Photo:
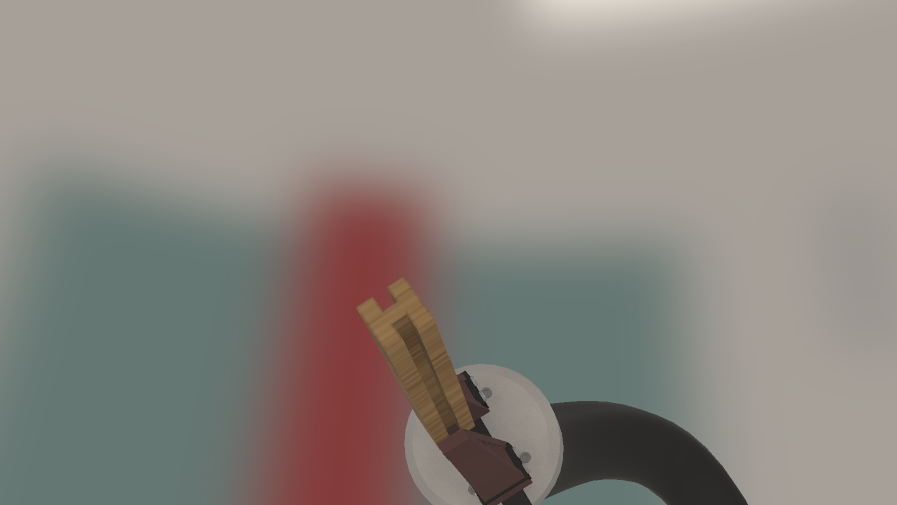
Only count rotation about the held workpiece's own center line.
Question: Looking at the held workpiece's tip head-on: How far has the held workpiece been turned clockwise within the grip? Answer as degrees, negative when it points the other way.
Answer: -5
